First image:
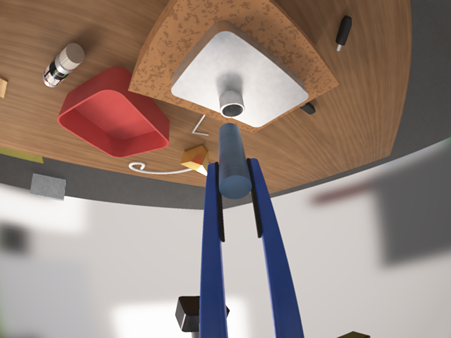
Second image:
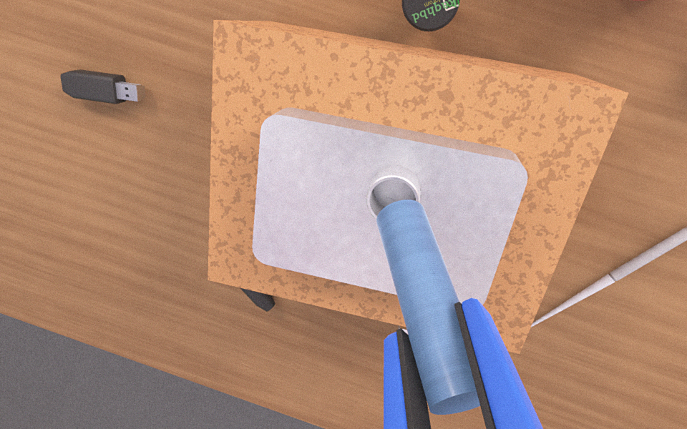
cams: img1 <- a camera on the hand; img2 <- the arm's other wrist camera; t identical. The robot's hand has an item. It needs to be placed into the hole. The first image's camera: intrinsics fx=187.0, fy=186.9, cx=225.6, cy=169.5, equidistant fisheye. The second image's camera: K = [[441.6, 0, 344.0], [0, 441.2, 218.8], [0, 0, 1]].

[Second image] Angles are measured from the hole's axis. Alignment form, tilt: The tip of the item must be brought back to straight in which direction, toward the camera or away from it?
The tip must be brought back 25.3° away from the camera.
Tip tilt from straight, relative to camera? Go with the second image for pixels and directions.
25.3° toward the camera.
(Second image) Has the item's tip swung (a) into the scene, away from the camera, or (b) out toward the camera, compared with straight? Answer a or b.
b
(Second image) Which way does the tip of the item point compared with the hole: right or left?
Left
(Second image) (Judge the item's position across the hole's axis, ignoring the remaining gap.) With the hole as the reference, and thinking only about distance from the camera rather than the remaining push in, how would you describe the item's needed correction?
Further from the camera
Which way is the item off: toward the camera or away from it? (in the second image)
Toward the camera, 2.8 mm.
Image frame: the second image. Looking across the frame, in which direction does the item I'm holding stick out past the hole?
To the right.
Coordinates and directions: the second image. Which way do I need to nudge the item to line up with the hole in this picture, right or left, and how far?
Left, 3.2 mm
